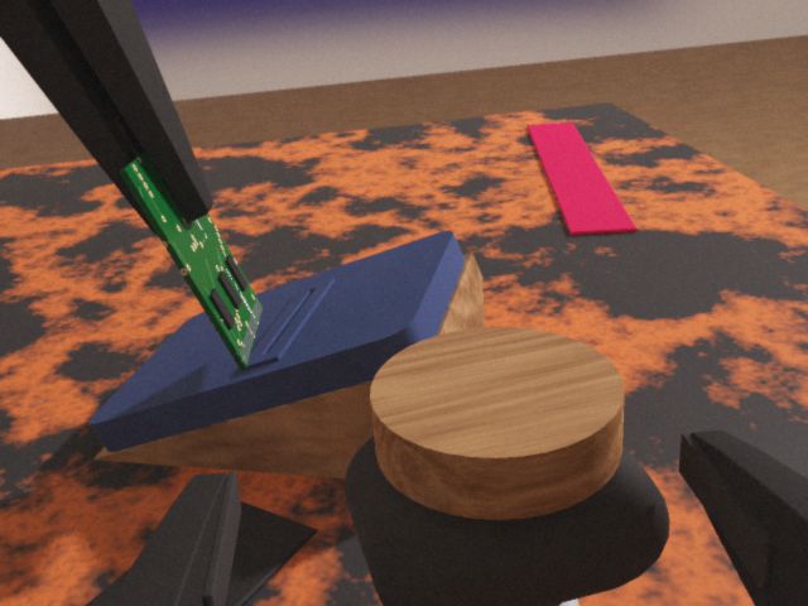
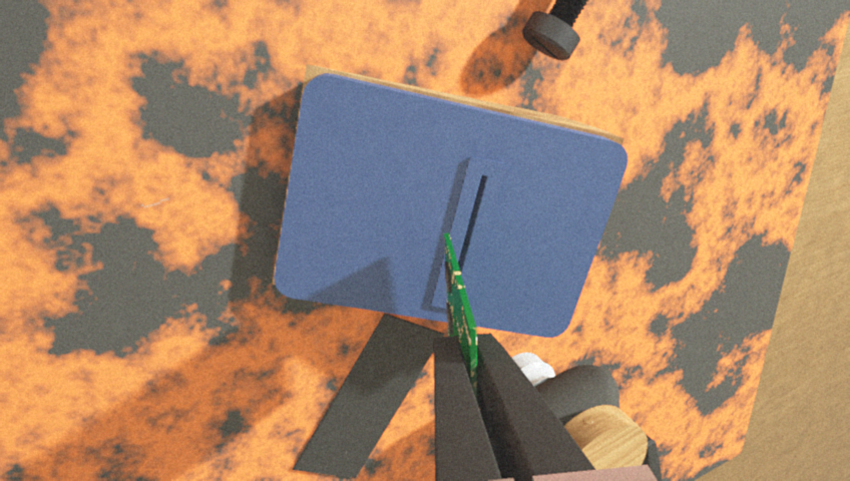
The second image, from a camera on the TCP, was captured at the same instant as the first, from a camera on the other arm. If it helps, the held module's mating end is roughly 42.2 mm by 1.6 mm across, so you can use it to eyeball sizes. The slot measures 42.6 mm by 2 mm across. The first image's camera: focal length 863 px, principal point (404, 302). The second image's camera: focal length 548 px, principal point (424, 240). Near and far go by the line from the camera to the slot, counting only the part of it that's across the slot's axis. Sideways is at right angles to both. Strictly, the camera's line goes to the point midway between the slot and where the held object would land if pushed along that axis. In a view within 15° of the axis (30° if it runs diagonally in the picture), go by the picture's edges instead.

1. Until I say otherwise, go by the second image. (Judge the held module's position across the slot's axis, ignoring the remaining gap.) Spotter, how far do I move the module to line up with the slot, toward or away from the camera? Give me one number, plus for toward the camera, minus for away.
+13.4 mm
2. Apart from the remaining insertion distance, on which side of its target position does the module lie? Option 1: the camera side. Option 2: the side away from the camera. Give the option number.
2
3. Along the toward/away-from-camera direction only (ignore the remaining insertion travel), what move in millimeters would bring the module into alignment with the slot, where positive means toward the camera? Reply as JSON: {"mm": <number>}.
{"mm": 13.4}
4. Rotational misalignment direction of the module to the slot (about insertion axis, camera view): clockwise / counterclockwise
counterclockwise
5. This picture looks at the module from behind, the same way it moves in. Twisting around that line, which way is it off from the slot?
Counterclockwise.
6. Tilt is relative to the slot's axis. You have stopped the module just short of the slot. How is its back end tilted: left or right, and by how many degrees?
Left, 2.8°
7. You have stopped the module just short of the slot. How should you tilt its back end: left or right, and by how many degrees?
Right, 2.8°
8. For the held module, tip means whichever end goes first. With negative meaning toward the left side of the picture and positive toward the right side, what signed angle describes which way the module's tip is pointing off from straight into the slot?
+2.8°
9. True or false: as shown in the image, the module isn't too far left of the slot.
False
